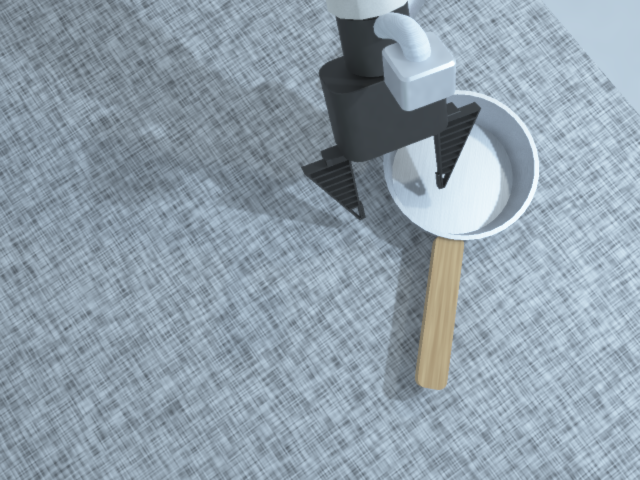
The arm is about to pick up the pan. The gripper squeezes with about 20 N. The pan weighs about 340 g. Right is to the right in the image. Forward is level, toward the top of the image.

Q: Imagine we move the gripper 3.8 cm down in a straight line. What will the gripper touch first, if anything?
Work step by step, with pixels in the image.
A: Path of the gripper's tip: (401, 201) to (395, 212)
Height above the table: 2.1 cm to -1.6 cm
After 1.6 cm, a finger hits the pan at (436, 189).
Answer: The pan
